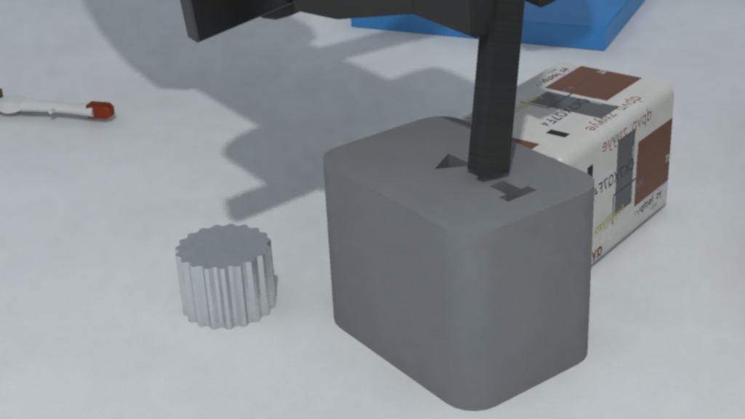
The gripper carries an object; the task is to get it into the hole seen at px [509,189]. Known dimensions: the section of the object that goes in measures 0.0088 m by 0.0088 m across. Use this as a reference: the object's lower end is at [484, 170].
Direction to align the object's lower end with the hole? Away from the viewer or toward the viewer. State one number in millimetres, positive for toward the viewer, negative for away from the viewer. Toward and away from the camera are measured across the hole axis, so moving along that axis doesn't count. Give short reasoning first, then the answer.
Tip at [484, 170], hole at [509, 189]
Gap along the axis ≈ 1.7 mm
Pushed straight in, it lands at [484, 176]
Its miss has a component of 12.8 px away from the viewer
Scale that way ≈ 1.69 px/mm
Offset = 12.8 / 1.69 = 7.6 mm
Final answer: 7.6

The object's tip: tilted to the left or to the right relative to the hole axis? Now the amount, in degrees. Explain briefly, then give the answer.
Tip at [484, 170]
30 mm back along its center line: [495, 52]
If it were straight, that would be at [484, 58]
The difference has a component of 10.8 px to the right
At about 4.06 px/mm, that's 10.8 / 4.06 = 2.7 mm
Its back end leans asin(2.7 / 30) = 5° that way, so its tip points to the left
Final answer: Left, 5°

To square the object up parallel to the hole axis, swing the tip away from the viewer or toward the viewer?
Away
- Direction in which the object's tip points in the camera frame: [-0.08, 0.99, 0.11]
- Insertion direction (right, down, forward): [0.05, 0.90, 0.44]
